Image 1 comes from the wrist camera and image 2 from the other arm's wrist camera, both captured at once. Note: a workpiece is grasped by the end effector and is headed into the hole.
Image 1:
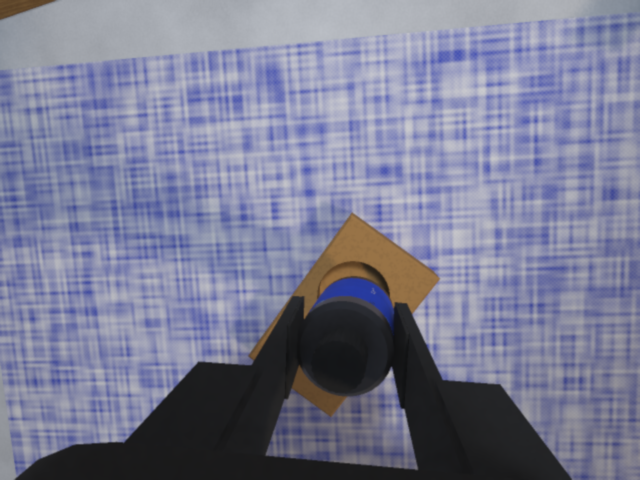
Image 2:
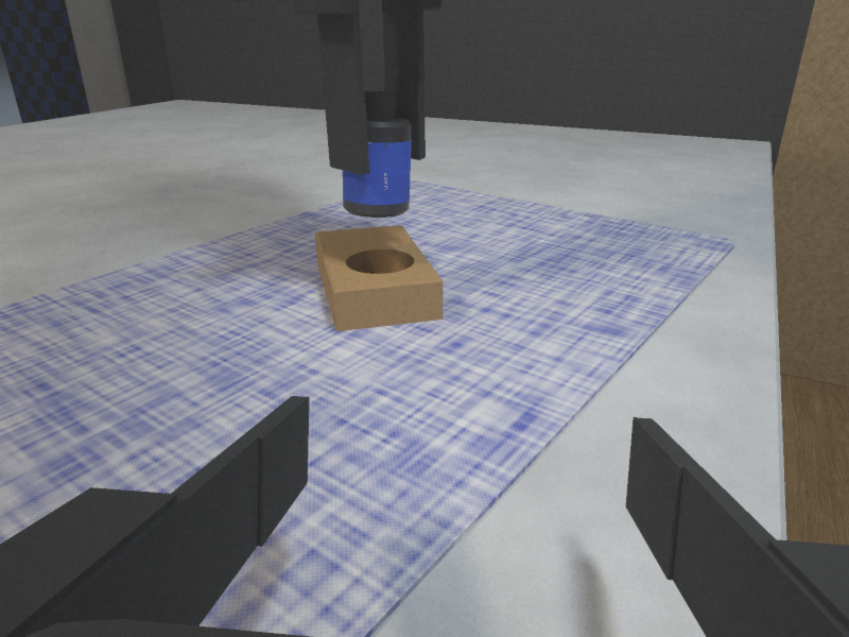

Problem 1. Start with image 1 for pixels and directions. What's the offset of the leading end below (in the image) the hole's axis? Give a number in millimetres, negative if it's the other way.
0

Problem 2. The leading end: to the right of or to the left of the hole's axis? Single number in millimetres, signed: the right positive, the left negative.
2

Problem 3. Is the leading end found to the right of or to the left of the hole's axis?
Right

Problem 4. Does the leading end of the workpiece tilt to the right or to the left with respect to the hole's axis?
Right

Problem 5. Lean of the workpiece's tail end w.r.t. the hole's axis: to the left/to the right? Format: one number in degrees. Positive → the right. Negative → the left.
-4
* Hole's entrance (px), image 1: (353, 297)
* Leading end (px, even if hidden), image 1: (355, 312)
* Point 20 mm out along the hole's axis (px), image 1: (352, 308)
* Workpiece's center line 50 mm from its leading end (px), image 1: (340, 359)
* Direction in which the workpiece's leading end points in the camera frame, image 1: [0.17, -0.12, 0.98]
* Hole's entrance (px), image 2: (380, 261)
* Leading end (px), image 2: (376, 210)
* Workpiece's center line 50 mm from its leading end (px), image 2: (377, 104)
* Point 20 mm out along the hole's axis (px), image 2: (378, 223)
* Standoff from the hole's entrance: 27 mm
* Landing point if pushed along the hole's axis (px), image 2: (378, 261)
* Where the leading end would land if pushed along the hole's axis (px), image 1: (356, 297)

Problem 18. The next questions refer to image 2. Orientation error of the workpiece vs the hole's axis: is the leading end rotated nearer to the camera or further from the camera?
Nearer

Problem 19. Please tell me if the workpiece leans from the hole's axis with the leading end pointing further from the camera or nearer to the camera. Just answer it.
Nearer
